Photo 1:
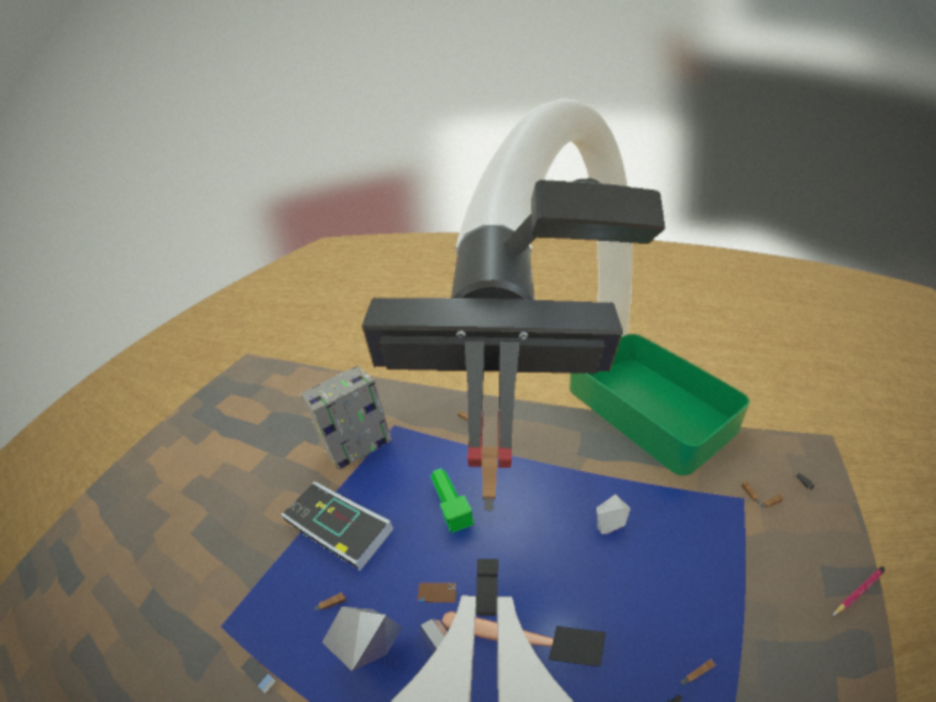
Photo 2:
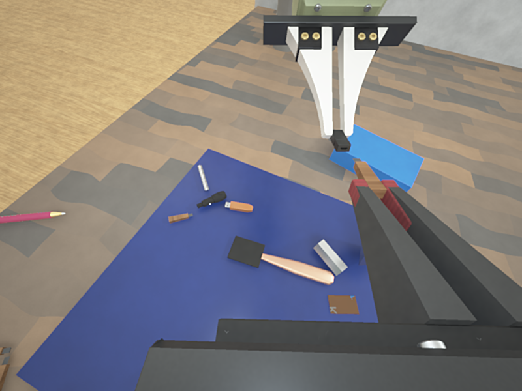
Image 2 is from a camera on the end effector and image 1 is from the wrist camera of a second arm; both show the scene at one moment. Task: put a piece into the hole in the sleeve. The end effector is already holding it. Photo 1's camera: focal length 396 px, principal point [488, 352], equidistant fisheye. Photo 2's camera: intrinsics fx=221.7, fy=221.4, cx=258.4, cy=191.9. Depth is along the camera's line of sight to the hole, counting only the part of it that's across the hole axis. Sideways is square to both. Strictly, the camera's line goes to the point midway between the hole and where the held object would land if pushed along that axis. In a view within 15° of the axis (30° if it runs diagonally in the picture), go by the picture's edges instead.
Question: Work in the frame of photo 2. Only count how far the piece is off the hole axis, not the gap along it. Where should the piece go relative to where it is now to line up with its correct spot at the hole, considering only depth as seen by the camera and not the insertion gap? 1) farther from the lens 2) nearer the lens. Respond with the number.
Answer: 1
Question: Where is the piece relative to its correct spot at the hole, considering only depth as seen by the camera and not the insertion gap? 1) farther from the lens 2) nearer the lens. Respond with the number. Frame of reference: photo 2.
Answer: 2
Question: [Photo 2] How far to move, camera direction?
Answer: 3.9 mm away from the camera.
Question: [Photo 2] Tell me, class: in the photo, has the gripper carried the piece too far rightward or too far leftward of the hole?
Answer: It has carried it too far rightward.
